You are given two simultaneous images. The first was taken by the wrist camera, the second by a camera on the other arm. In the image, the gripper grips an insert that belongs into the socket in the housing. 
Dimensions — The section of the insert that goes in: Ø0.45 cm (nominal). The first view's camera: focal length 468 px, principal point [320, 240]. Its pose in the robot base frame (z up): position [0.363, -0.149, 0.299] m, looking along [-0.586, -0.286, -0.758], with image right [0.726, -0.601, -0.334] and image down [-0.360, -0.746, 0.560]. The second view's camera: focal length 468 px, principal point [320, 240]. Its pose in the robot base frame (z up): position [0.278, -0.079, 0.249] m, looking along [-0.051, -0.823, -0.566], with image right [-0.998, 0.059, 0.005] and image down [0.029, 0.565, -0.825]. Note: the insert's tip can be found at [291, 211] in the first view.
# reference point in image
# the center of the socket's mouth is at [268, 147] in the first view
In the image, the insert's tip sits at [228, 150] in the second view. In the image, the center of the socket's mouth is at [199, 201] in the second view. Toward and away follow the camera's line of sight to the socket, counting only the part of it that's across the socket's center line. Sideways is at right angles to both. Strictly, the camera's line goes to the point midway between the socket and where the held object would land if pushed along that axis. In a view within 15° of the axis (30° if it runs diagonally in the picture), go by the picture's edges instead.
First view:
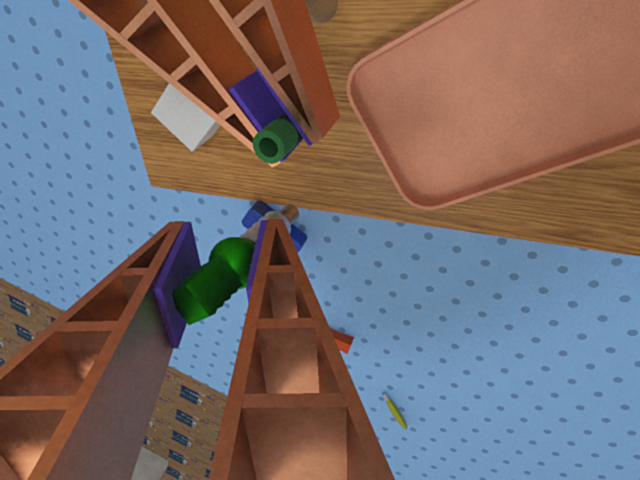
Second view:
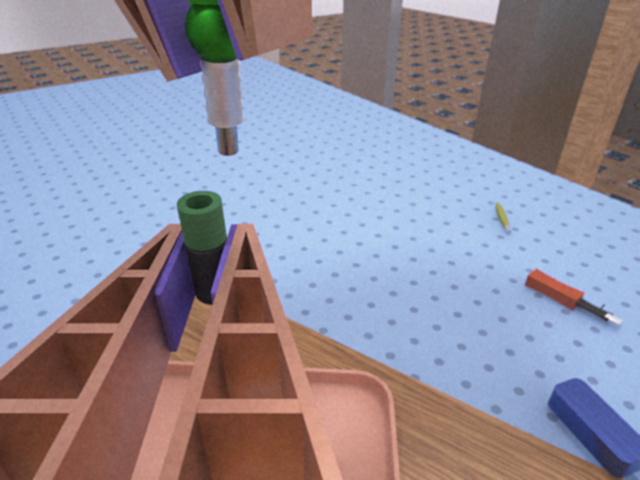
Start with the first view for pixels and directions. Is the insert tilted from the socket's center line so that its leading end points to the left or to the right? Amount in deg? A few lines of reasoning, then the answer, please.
Leading end at [291, 211]
30 mm back along its center line: [220, 276]
If it were straight, that would be at [231, 283]
The difference has a component of 12.4 px to the left
At about 4.99 px/mm, that's 12.4 / 4.99 = 2.5 mm
Its back end leans asin(2.5 / 30) = 5° that way, so its leading end points to the right
Answer: right, 5°
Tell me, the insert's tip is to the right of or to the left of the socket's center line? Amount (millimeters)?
right, 15.0 mm
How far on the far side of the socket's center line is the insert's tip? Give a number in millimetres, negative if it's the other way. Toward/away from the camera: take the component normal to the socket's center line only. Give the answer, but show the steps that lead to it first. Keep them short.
The first view: leading end at [291, 211], socket at [268, 147]
The second view: leading end at [228, 150], socket at [199, 201]
Let g be the gap along the axis, d the offset away from the first view's camera, and s the offset to the right in the first view
s ≈ 15.0 mm
In the first view it looks 5.7 mm out along the axis: 0.58 g + 0.81 d - 0.09 s = 5.7
In the second view it looks 9.8 mm out along the axis: 0.86 g - 0.03 d + 0.52 s = 9.8
Solving: g = 2.6 mm, d = 6.9 mm
Answer: 6.9
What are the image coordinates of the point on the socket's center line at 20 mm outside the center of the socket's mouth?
[225, 183]
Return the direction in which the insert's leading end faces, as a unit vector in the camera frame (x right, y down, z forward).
[0.43, -0.48, 0.77]
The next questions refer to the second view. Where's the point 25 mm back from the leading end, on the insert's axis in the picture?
[216, 27]
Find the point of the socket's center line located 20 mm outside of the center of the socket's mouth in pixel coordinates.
[180, 97]
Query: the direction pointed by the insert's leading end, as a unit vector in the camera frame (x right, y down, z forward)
[-0.05, 0.75, 0.66]
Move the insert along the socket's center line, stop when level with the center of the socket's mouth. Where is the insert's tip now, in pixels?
[229, 161]
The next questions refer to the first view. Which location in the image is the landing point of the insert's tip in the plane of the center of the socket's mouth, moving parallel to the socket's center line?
[295, 206]
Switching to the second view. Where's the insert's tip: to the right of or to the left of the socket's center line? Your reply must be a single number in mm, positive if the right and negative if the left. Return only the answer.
7.1
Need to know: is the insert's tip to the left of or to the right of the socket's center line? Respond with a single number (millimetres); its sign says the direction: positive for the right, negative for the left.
7.1
